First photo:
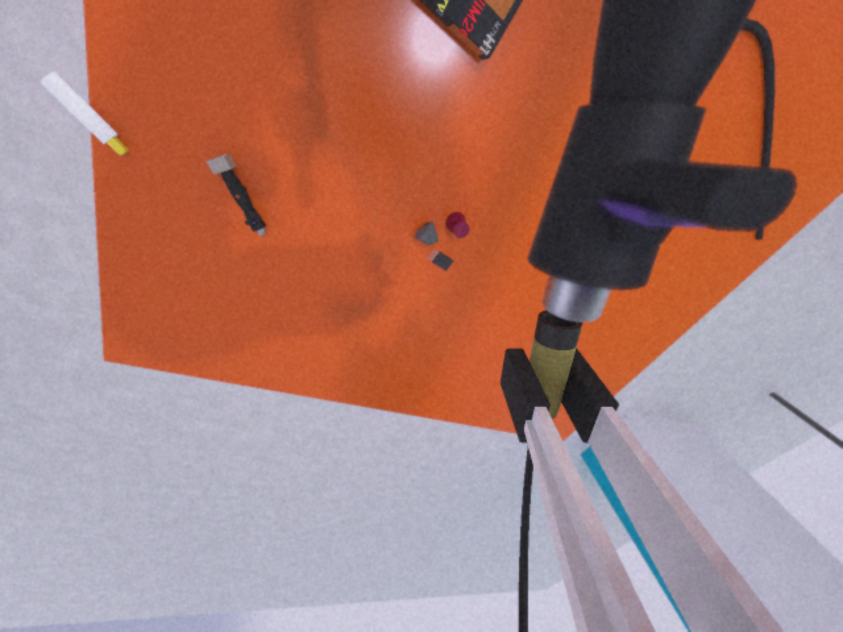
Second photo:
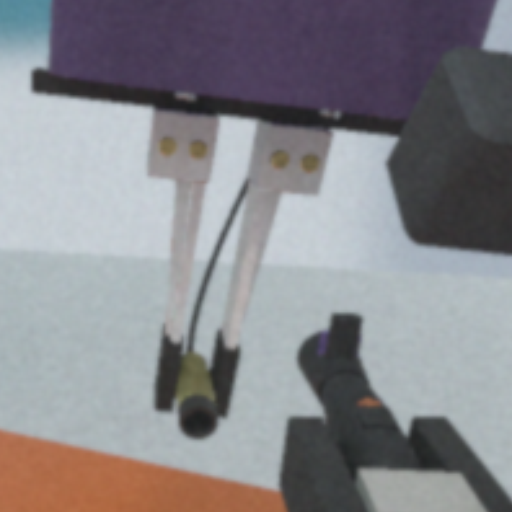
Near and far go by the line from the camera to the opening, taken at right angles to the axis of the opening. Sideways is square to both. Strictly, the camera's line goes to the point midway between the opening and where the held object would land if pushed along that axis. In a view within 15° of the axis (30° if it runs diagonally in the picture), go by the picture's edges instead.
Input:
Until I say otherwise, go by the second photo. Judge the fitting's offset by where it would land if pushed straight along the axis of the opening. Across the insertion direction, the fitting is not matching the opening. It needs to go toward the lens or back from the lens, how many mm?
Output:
Back from the lens, 28.5 mm.

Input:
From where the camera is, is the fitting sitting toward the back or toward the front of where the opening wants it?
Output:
front

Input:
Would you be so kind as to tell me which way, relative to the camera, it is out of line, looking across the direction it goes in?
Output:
Toward the camera

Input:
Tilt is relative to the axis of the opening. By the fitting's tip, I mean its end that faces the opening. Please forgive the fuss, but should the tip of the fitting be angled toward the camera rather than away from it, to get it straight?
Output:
Yes

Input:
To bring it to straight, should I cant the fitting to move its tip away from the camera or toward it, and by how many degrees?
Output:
Tip toward the camera, 3°

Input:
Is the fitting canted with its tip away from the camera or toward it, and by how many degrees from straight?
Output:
Tip away from the camera, 3°

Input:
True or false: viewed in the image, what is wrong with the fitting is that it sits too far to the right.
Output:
True

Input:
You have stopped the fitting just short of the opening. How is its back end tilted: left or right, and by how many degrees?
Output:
Left, 2°
